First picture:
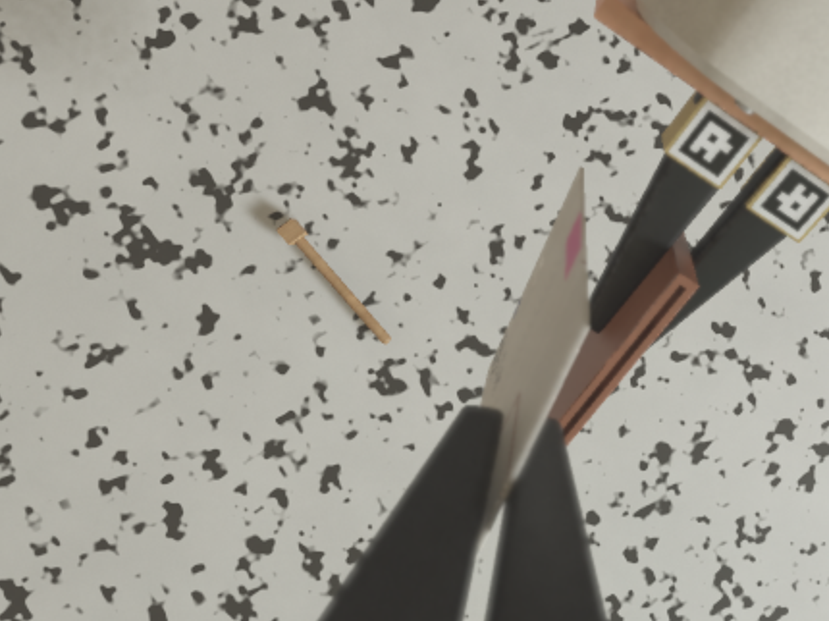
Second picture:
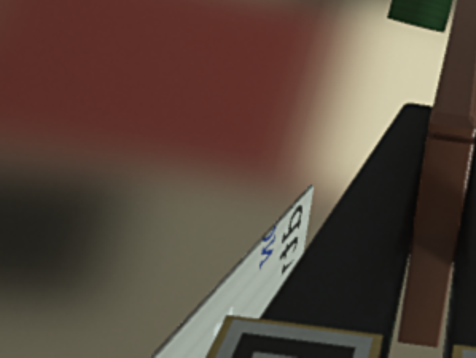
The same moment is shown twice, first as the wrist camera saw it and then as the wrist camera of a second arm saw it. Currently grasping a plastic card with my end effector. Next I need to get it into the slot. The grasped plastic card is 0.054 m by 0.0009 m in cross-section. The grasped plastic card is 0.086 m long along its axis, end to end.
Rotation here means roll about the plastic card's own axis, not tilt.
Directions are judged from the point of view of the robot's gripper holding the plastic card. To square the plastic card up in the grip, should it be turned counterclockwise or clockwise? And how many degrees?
13.0 degrees counterclockwise
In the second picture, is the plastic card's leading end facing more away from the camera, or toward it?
Toward
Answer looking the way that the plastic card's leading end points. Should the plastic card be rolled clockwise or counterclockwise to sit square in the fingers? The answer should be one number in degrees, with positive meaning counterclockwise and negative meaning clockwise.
13.0
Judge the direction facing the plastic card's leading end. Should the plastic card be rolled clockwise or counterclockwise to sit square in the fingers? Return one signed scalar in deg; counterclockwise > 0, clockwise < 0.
-13.0
